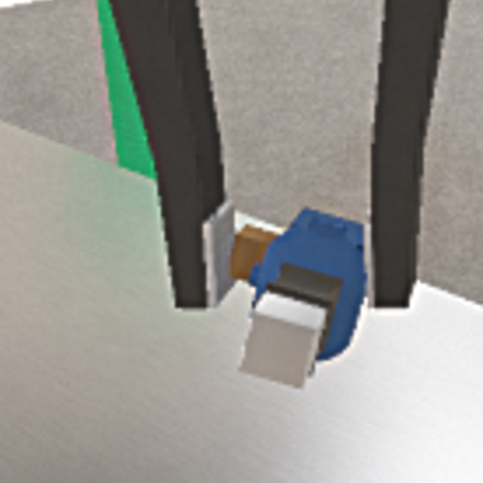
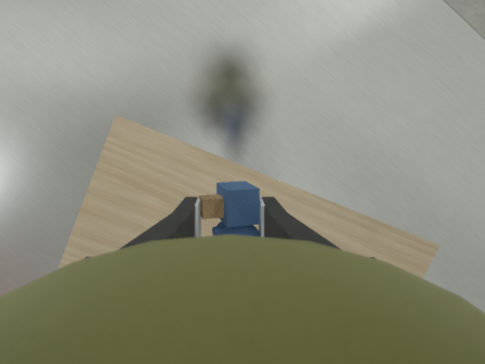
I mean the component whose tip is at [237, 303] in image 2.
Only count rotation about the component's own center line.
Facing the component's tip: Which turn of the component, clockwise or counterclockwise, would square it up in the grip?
Counterclockwise
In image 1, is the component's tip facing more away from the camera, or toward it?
Toward
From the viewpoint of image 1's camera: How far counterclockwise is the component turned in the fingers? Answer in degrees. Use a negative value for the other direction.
-16.4
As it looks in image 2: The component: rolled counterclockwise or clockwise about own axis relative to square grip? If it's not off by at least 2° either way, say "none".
Counterclockwise
